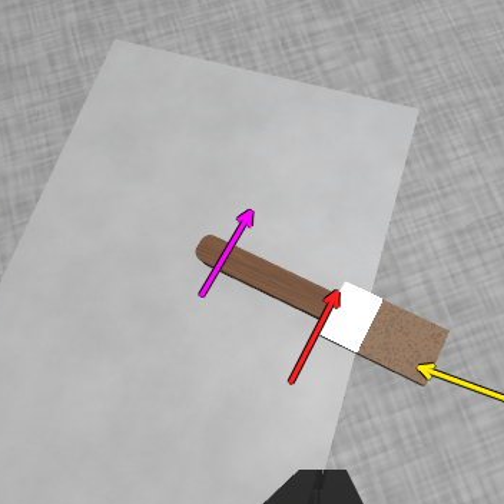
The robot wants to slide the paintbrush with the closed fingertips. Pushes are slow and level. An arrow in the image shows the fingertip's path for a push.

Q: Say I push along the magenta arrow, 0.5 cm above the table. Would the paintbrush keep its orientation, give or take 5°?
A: No.
